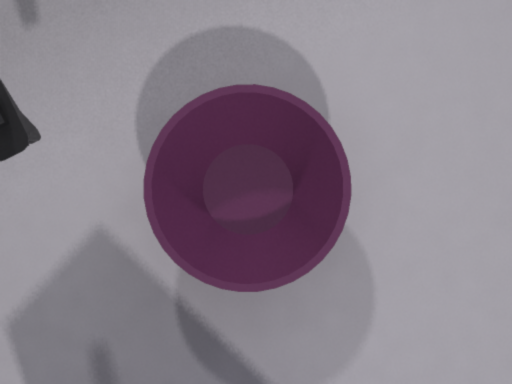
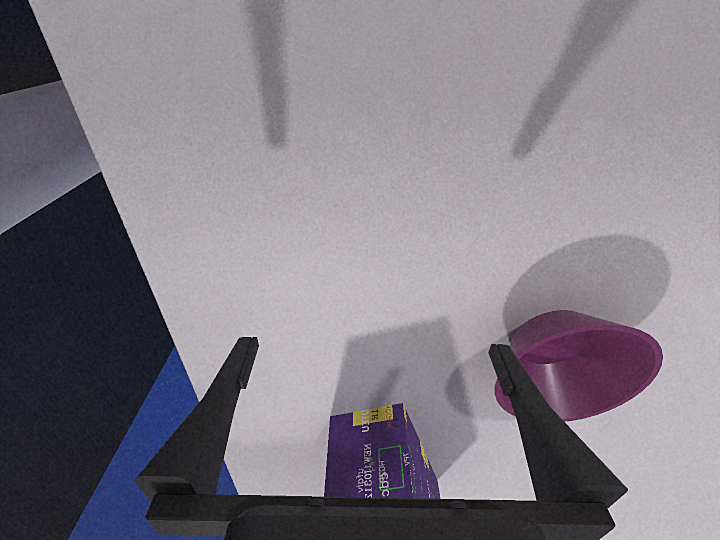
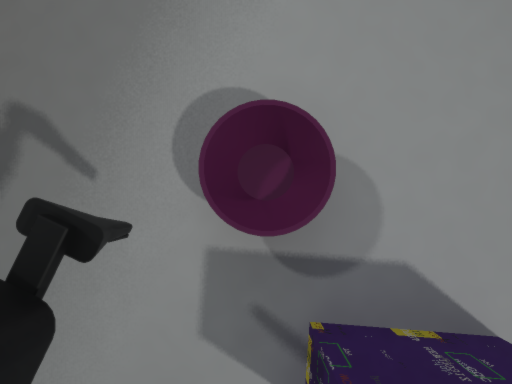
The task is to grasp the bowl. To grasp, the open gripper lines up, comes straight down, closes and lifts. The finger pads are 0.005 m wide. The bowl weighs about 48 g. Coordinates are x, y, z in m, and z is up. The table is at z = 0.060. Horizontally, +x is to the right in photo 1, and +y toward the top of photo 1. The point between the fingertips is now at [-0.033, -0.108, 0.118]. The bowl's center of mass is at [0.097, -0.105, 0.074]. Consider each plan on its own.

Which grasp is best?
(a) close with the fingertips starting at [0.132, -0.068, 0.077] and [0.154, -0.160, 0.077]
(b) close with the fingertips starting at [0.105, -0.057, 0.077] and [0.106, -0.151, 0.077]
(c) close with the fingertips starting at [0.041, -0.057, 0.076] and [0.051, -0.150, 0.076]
(b)

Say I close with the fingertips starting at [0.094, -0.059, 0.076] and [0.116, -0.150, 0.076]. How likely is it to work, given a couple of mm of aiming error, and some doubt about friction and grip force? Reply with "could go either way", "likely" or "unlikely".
likely

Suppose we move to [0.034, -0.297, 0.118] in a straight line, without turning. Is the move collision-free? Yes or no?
No

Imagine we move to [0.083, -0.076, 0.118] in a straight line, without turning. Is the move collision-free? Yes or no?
Yes
